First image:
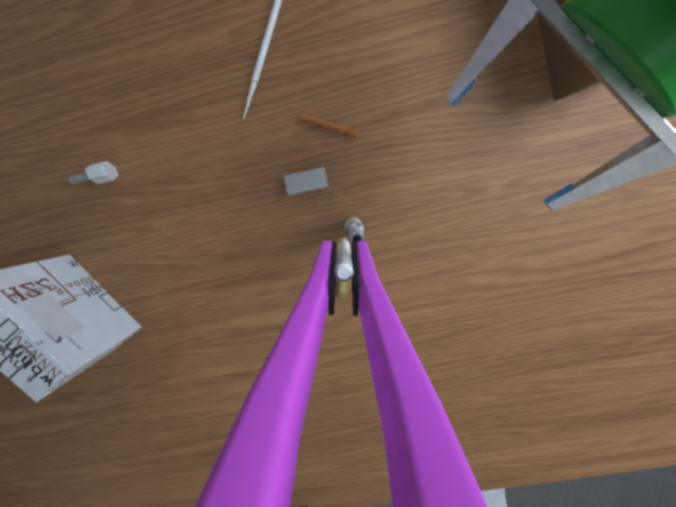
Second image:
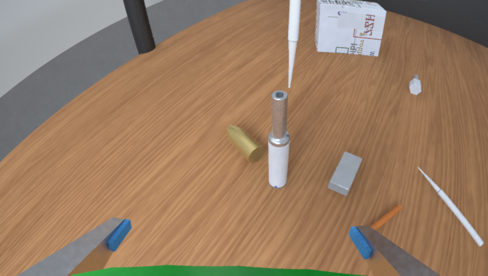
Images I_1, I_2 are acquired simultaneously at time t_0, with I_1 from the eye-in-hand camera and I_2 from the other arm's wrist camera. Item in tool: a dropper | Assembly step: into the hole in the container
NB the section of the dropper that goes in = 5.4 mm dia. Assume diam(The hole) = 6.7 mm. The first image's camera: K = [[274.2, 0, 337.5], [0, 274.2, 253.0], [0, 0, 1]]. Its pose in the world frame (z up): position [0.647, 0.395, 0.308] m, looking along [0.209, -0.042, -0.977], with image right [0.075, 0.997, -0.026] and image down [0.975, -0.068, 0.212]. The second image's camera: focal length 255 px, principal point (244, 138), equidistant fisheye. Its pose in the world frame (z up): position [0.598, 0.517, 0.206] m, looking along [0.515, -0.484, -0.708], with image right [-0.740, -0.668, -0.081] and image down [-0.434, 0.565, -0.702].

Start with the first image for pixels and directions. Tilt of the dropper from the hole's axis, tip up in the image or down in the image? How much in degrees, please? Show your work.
Tip at (344, 238)
50 mm back along its center line: (344, 247)
If it were straight, that would be at (343, 252)
The difference has a component of 5.0 px up in the image
At about 1.73 px/mm, that's 5.0 / 1.73 = 2.9 mm
Its tail end leans asin(2.9 / 50) = 3° that way, so its tip points down in the image
So: Down, 3°
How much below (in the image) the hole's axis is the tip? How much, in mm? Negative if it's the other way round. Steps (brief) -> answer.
Tip at (344, 238), hole at (356, 239)
Gap along the axis ≈ 1.7 mm
Pushed straight in, it lands at (344, 238)
Its miss has a component of 1.1 px up in the image
Scale that way ≈ 1.31 px/mm
Offset = 1.1 / 1.31 = 0.8 mm
So: -0.8
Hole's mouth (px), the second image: (279, 94)
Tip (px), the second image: (289, 87)
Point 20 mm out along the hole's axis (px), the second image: (279, 69)
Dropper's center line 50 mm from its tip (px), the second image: (294, 20)
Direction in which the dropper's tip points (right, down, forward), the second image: [0.04, 0.67, 0.74]
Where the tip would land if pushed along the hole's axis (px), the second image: (289, 89)
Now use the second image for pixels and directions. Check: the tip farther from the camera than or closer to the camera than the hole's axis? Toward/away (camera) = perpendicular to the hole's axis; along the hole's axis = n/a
Farther
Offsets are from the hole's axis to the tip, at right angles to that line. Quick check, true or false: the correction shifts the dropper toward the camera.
True
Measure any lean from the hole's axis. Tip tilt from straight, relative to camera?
2° away from the camera.
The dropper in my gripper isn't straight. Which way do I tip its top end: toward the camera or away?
Away from the camera.
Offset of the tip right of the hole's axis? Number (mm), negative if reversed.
6.6
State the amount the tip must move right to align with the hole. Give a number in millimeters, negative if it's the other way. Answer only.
-6.6
